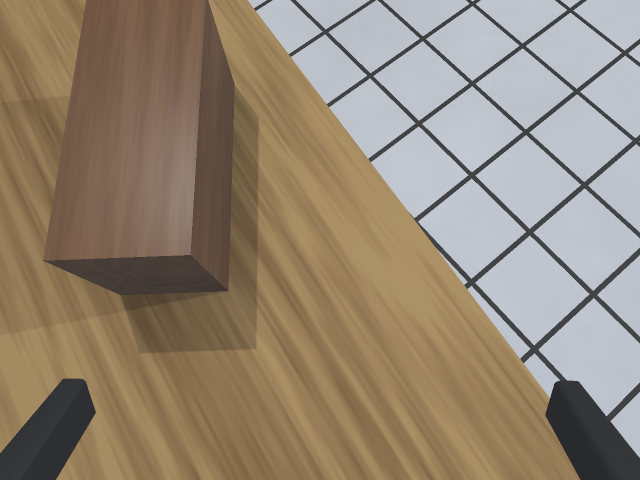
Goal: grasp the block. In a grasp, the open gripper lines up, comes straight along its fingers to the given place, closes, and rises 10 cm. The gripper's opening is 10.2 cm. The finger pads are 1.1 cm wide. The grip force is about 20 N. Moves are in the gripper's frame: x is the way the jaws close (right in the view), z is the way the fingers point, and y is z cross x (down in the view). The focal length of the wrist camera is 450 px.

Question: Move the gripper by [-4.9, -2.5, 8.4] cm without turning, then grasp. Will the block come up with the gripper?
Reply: Yes

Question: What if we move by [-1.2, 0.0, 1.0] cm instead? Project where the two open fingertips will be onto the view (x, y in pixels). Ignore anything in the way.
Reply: [62, 364] and [480, 366]

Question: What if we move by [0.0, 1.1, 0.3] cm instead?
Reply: [109, 420] and [534, 423]
